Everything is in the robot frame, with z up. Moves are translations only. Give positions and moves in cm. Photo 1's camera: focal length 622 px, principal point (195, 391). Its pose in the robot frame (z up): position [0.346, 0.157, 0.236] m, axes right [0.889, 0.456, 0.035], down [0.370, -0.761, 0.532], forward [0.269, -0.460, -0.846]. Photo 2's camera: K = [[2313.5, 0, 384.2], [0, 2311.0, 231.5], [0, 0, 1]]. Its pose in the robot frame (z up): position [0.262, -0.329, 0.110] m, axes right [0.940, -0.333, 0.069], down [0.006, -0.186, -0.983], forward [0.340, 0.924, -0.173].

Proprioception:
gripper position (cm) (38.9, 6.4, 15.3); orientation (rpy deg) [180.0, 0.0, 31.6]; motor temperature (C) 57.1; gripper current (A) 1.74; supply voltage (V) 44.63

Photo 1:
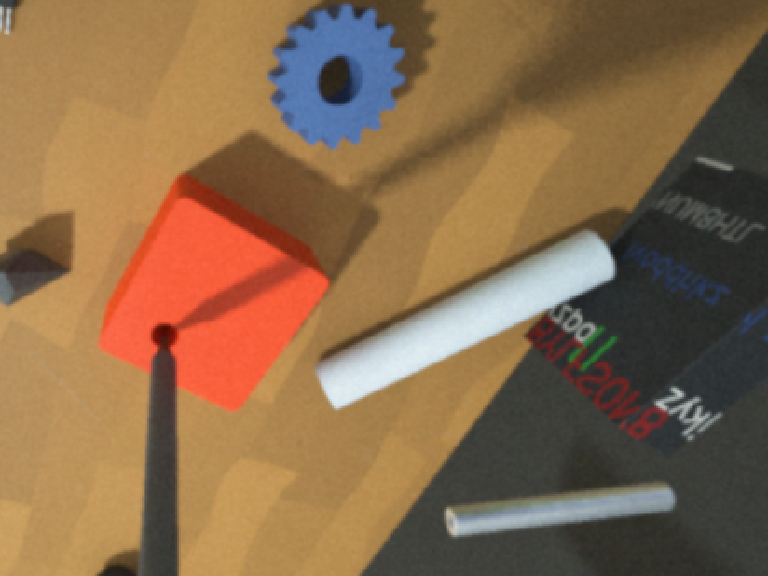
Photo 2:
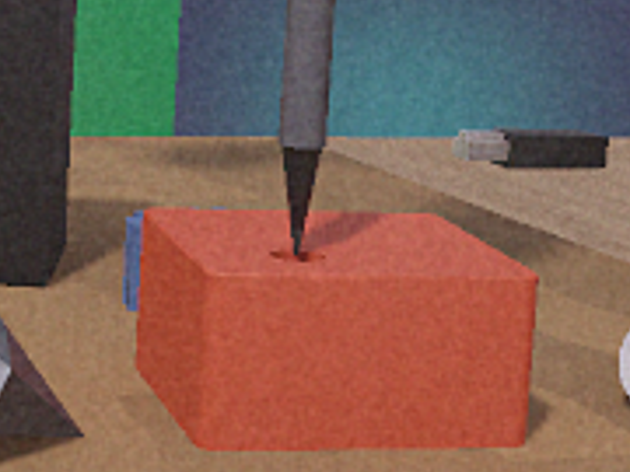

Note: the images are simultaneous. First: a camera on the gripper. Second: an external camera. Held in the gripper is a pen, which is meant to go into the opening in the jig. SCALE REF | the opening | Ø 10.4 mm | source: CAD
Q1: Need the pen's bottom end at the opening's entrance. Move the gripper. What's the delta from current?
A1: (0.0, 0.0, 0.0)
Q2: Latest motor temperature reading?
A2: 57.1 C
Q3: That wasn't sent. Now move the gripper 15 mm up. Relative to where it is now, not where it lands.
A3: (0.0, 0.0, 1.5)
